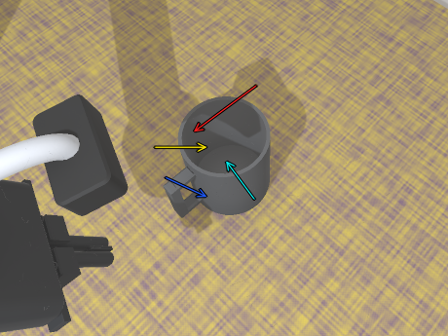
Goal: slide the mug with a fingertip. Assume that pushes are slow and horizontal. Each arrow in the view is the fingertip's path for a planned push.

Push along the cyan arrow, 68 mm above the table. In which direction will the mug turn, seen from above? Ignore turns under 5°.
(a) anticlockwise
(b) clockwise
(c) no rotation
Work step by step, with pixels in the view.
The push goes from (254, 199) to (226, 162).
In the view, it goes mostly up.
The center of mass is at (224, 165). Projected to the push's height, it's at (221, 153).
The push's line passes through the center of mass.
Pushing up, through the center of mass, slides it with almost no turn.
Answer: c
